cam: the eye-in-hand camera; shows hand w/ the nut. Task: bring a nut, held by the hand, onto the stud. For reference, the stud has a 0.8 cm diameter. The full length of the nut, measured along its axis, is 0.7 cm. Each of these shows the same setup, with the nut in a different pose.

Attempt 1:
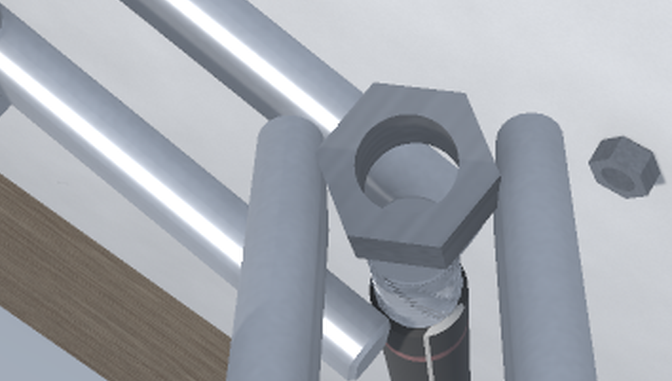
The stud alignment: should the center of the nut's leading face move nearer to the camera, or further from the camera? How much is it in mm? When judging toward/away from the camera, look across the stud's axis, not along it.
3.9 mm nearer
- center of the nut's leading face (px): (414, 190)
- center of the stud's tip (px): (412, 239)
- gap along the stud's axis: 0.9 mm

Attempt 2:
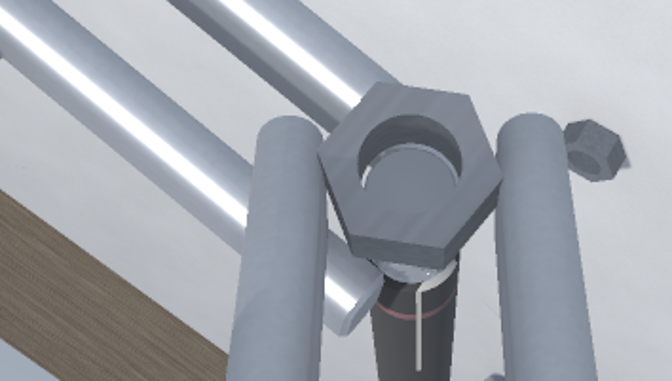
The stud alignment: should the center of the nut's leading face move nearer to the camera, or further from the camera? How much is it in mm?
0.0 mm
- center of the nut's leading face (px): (410, 190)
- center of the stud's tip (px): (410, 190)
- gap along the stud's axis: 0.2 mm

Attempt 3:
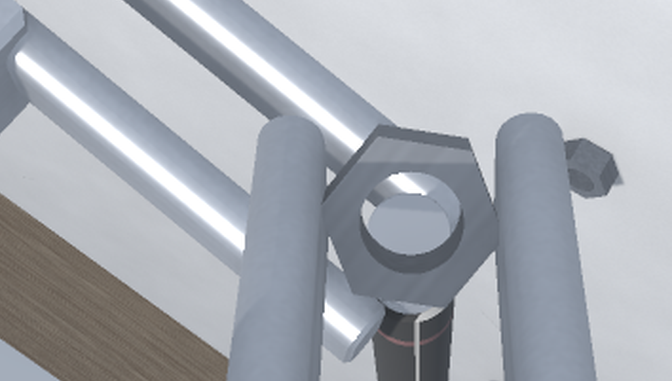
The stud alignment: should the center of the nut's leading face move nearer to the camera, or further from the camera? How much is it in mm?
1.3 mm further
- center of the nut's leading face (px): (410, 206)
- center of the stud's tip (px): (409, 232)
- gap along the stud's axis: 11.9 mm

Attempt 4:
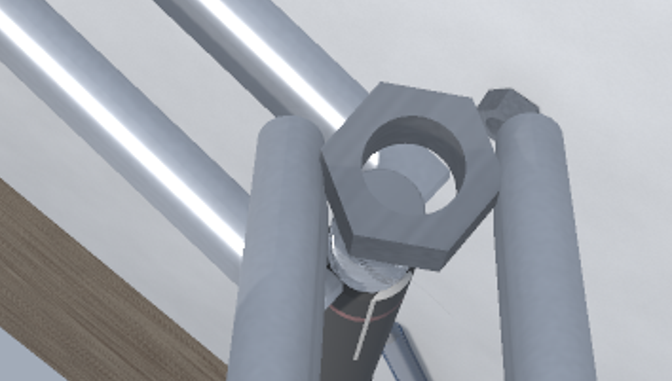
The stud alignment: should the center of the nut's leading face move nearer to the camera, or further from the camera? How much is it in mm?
1.3 mm nearer
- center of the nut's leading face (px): (406, 190)
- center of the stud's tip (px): (380, 211)
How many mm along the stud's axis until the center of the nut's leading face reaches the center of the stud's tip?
Hard to tell from nearly end-on: roughly 0 to 12 mm. A look from the side would help.
